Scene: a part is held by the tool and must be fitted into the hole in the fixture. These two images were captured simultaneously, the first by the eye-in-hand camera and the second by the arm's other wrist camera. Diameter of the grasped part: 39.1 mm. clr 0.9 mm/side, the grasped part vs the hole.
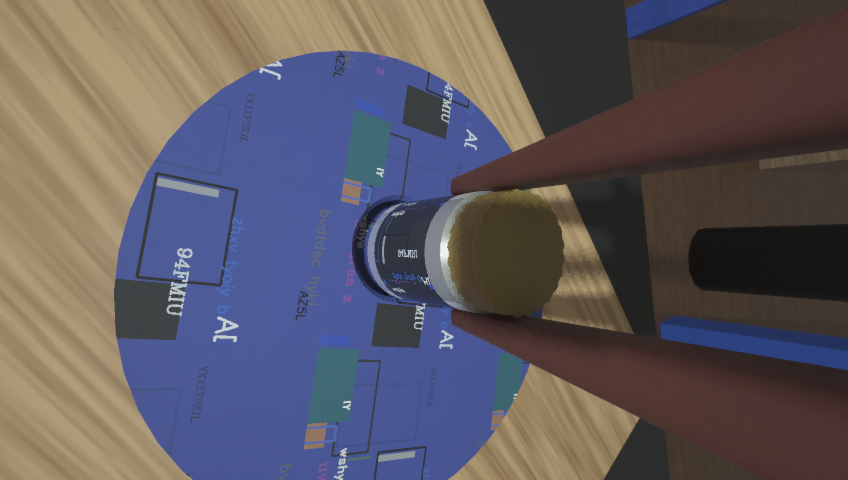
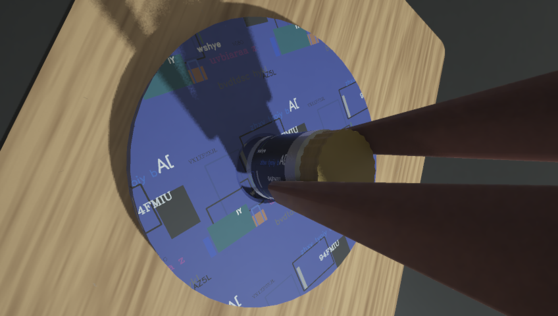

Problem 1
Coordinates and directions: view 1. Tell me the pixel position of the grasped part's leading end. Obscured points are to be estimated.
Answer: [408, 250]

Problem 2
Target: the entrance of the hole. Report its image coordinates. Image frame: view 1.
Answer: [401, 248]

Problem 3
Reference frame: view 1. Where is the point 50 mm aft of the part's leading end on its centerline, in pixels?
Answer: [492, 252]

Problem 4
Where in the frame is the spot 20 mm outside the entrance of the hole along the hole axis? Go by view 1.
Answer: [428, 249]

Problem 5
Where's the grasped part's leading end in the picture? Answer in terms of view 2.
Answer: [272, 167]

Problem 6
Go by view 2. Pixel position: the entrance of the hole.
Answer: [267, 168]

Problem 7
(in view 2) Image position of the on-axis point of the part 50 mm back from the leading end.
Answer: [328, 169]

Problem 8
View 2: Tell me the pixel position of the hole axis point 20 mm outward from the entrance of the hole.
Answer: [285, 168]

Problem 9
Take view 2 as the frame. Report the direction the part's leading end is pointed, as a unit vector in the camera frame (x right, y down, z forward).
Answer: [-0.56, 0.00, 0.83]

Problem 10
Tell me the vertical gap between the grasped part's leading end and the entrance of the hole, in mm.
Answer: 5.3 mm

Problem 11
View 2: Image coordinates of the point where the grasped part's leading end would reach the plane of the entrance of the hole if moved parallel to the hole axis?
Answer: [268, 167]

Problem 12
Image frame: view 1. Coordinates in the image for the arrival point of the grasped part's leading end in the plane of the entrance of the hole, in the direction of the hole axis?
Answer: [401, 250]

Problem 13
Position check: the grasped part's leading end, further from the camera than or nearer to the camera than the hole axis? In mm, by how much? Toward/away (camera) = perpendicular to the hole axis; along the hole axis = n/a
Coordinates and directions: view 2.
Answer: Further, 0.6 mm

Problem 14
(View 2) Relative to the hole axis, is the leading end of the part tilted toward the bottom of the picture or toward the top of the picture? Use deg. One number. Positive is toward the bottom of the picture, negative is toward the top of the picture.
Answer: 0

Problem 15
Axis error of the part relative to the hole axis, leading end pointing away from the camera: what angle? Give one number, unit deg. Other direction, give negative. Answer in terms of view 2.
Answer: 0
